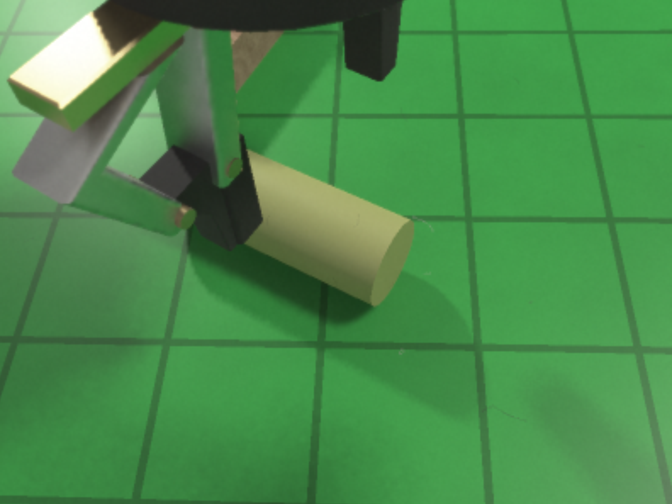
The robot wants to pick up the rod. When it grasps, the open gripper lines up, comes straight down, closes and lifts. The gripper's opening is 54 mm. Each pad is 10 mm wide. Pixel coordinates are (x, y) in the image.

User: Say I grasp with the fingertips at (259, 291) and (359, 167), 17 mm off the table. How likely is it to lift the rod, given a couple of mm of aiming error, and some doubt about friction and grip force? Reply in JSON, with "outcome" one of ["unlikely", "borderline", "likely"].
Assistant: {"outcome": "borderline"}
